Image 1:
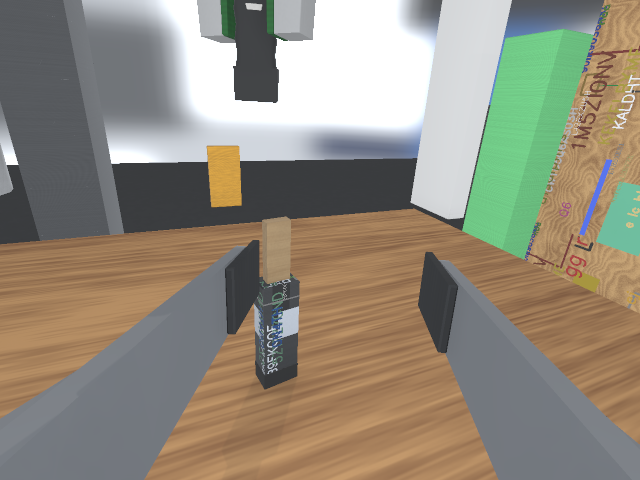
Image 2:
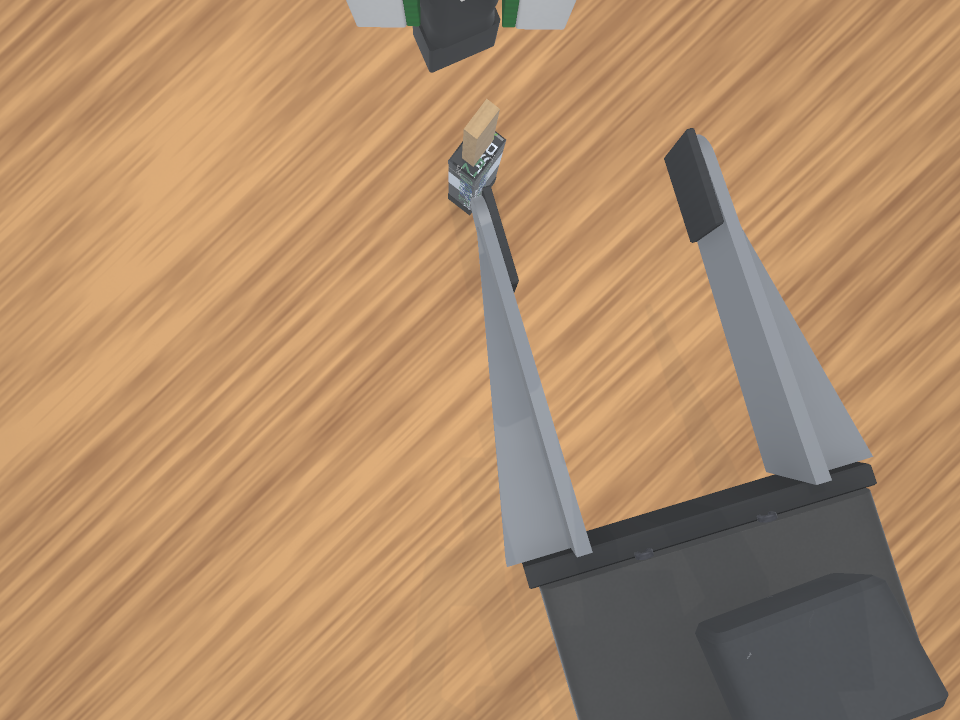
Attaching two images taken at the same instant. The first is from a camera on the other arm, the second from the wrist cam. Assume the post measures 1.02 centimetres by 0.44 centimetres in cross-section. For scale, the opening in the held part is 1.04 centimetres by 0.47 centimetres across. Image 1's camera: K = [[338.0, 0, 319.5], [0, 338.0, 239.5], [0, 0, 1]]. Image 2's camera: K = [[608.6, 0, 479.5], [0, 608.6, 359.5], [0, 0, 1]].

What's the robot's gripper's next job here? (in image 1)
Swing the held part's back end 3° further from the camera, pivoting on its leading end. Turn it 28° anticlockwise, as seen from its back end. Shift the held part 6.6 mm to the right and 4.0 mm nearer to the camera. Then push it straight on.
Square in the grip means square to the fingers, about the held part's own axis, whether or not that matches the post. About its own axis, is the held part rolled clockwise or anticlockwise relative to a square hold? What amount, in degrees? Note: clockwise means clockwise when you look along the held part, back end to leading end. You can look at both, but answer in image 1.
24° anticlockwise
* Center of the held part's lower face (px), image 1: (257, 100)
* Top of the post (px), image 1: (276, 219)
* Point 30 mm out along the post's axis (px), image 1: (276, 139)
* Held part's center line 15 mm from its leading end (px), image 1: (256, 51)
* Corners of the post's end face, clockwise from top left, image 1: (262, 219), (286, 216), (291, 219), (266, 223)
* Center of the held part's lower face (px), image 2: (454, 39)
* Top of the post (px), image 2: (481, 118)
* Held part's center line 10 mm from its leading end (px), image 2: (456, 15)
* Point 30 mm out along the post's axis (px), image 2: (489, 68)
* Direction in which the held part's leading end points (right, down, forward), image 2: [-0.08, -0.08, 0.99]
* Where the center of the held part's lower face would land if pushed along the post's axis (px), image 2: (452, 117)
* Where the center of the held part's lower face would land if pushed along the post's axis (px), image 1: (259, 216)
